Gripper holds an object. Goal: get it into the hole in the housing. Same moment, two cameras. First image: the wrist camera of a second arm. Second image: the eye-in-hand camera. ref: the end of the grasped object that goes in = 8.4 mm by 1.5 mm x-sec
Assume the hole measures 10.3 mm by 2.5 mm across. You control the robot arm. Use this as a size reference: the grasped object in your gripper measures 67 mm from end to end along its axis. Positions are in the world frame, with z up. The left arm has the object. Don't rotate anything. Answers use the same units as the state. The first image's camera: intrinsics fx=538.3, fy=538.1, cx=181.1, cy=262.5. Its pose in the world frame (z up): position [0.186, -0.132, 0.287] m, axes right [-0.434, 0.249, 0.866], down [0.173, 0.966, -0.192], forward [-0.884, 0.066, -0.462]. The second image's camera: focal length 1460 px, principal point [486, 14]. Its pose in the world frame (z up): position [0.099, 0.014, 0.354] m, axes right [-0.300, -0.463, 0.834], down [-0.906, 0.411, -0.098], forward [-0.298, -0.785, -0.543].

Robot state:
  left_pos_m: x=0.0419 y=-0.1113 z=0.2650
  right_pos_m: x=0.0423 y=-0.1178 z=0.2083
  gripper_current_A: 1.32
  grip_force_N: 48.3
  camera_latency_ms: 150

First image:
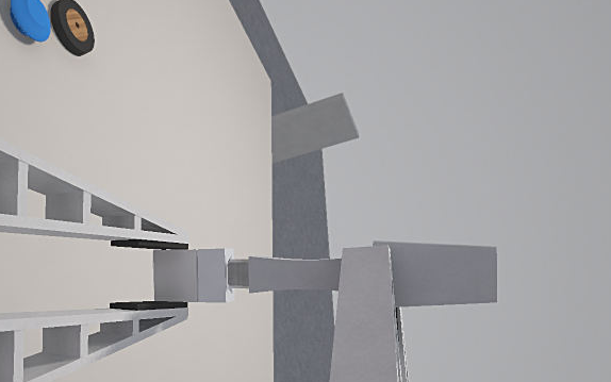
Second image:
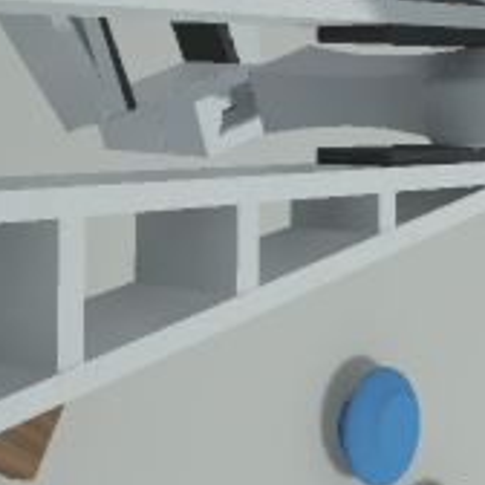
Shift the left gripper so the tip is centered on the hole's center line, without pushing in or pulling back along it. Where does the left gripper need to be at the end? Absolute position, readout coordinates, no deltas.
x=0.0393 y=-0.1105 z=0.2649
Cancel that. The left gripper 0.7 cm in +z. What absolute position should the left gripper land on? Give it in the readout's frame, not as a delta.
x=0.0419 y=-0.1113 z=0.2720
